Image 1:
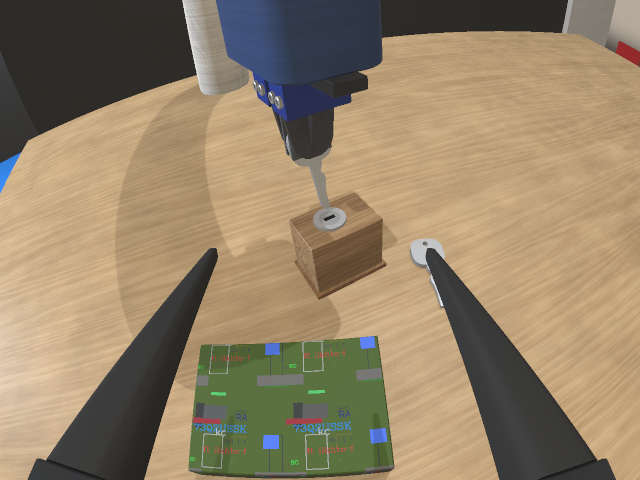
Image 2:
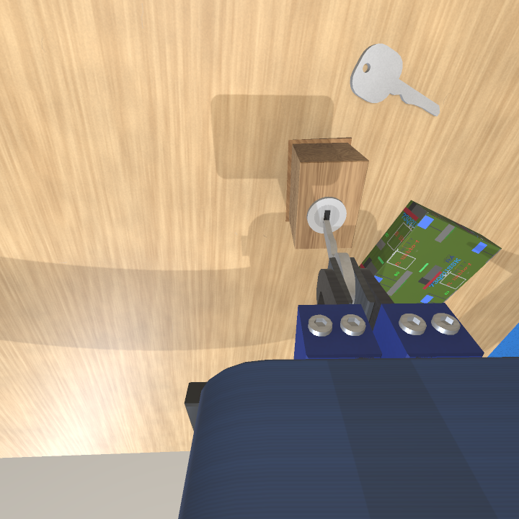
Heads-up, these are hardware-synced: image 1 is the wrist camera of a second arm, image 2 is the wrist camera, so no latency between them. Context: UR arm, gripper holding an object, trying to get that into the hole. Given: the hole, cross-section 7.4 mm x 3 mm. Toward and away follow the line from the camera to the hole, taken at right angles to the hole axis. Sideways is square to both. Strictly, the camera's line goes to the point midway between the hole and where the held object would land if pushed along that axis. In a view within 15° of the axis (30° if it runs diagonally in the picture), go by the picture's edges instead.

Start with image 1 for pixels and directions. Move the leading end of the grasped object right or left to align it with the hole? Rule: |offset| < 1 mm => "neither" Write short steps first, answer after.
Leading end at (327, 207), hole at (329, 217)
Gap along the axis ≈ 6.9 mm
Pushed straight in, it lands at (328, 216)
Its miss has a component of 0.5 px left
Scale that way ≈ 1.64 px/mm
Offset = 0.5 / 1.64 = 0.3 mm
Answer: neither

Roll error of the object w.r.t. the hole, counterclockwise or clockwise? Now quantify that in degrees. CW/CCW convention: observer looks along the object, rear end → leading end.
0°

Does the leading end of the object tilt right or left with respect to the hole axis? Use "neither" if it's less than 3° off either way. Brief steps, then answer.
Leading end at (327, 207)
30 mm back along its center line: (316, 165)
If it were straight, that would be at (322, 165)
The difference has a component of 6.9 px left
At about 1.83 px/mm, that's 6.9 / 1.83 = 3.8 mm
Its rear end leans asin(3.8 / 30) = 7° that way, so its leading end points right
Answer: right

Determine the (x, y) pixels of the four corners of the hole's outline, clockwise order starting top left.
(323, 218), (333, 214), (336, 216), (325, 221)

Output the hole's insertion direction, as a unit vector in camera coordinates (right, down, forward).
[0.10, 0.72, 0.68]

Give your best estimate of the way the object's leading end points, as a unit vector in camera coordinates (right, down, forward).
[0.23, 0.71, 0.67]

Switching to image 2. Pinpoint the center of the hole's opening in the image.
(326, 216)

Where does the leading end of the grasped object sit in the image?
(326, 222)

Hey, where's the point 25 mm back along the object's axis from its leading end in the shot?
(333, 253)

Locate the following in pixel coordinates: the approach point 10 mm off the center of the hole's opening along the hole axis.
(330, 225)

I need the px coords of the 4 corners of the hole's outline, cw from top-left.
(324, 210), (330, 210), (328, 222), (323, 223)

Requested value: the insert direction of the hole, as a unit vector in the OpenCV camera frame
[0.00, -0.57, 0.82]

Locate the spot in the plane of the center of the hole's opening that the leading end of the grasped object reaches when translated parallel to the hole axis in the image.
(323, 215)
